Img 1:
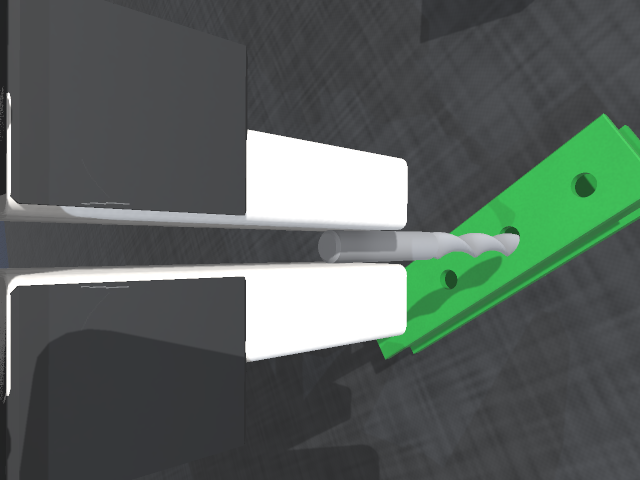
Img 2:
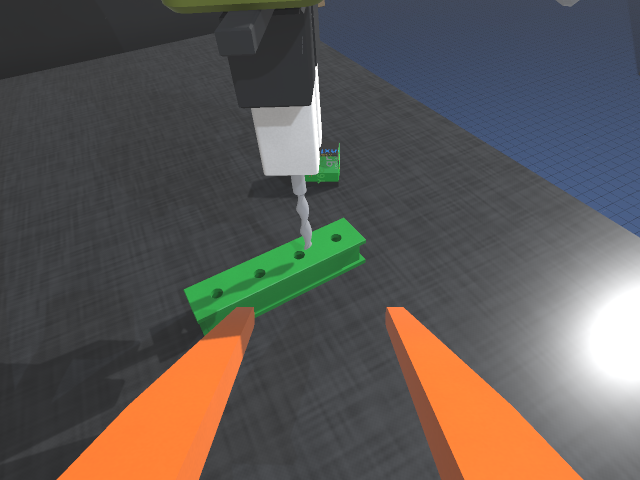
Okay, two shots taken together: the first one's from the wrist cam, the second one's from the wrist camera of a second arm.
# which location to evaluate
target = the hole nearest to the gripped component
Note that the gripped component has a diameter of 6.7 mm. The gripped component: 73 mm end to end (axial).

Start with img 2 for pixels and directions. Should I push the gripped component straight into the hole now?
Not yet. Shift the gripped component 5.9 mm left and 3.7 mm to the far side. Then guide it straight in.
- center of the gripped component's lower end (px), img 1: (512, 244)
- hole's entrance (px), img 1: (509, 237)
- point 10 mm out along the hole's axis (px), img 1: (492, 236)
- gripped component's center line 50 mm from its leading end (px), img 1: (401, 246)
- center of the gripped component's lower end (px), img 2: (307, 246)
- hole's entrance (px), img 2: (299, 255)
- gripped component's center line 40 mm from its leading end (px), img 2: (300, 191)
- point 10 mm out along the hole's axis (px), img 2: (297, 243)
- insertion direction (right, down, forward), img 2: [0.06, 0.71, 0.70]
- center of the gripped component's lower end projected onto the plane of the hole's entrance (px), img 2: (309, 258)
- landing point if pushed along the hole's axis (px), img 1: (529, 245)
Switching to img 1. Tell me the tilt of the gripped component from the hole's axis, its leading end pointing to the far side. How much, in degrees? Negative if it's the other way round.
-1
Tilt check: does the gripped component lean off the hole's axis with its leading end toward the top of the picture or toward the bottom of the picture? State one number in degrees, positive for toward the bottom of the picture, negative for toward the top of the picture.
-1
